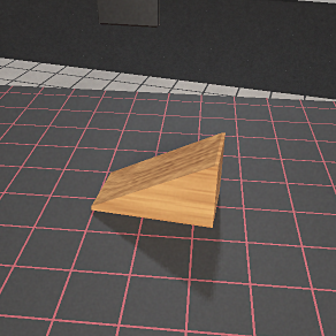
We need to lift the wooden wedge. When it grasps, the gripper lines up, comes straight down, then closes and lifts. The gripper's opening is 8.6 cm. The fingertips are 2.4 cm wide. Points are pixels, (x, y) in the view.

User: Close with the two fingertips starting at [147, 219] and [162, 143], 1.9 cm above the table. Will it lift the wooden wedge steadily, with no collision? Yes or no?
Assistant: Yes
